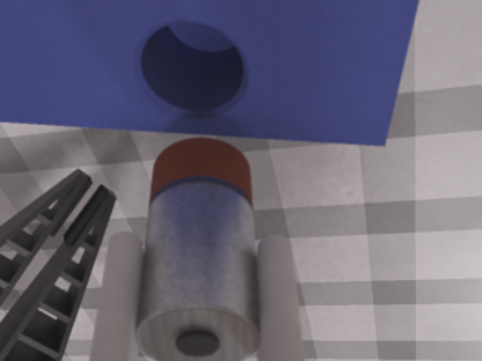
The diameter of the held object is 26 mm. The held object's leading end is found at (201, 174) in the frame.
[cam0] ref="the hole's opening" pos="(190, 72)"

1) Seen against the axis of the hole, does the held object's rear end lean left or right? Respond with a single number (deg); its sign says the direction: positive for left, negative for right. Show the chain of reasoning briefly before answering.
Leading end at (201, 174)
50 mm back along its center line: (197, 341)
If it were straight, that would be at (164, 340)
The difference has a component of 31.8 px right
At about 4.83 px/mm, that's 31.8 / 4.83 = 6.6 mm
Its rear end leans asin(6.6 / 50) = 8° that way, so its leading end points left
Answer: -8

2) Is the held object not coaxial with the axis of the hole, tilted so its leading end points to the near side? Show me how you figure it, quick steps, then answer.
If it were straight, the held object would be seen about 45° from end-on
It's seen about 43° from end-on
Its rear end leans 45 - 43 = 2° to the near side, so its leading end points to the far side
Answer: No

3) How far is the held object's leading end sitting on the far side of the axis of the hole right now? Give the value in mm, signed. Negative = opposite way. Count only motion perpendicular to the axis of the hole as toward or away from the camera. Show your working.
Leading end at (201, 174), hole at (190, 72)
Gap along the axis ≈ 13.1 mm
Pushed straight in, it lands at (208, 141)
Its miss has a component of 62.4 px to the far side
Scale that way ≈ 2.96 px/mm
Offset = 62.4 / 2.96 = 21.1 mm
Answer: +21.1

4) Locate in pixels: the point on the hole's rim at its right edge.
(241, 85)

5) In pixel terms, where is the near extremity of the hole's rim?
(200, 27)

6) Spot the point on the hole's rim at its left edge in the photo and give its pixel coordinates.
(139, 59)

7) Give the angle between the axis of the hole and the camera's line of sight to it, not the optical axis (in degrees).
36
